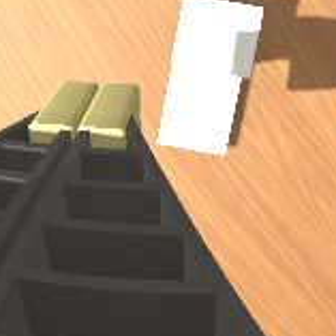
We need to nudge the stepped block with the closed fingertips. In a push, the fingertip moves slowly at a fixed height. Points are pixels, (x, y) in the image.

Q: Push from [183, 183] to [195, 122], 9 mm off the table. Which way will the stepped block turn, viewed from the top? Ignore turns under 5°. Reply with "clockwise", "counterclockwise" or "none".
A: none
